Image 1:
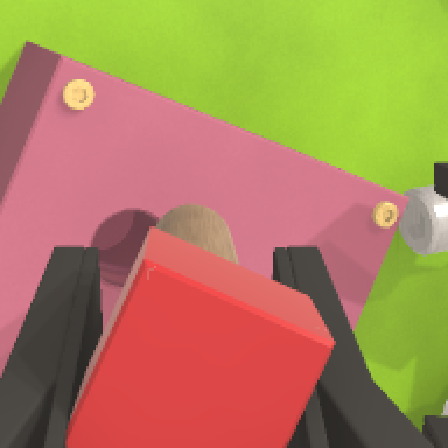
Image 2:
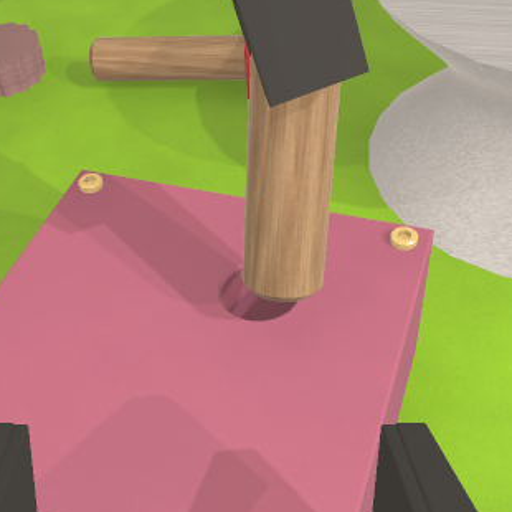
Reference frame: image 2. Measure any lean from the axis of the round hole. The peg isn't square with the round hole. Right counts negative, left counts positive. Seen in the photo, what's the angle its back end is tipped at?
-5°

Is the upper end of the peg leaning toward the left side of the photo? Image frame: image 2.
No

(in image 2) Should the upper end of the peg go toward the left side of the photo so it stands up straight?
Yes

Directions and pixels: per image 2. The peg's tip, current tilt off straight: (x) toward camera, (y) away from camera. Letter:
x

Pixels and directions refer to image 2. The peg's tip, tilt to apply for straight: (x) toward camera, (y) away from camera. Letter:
y

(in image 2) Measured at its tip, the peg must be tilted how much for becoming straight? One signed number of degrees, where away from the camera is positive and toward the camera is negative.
+21°

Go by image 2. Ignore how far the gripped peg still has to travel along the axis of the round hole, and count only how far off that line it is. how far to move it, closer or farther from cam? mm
farther, 9.1 mm

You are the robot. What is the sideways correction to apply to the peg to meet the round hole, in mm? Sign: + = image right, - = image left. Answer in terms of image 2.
-4.5 mm
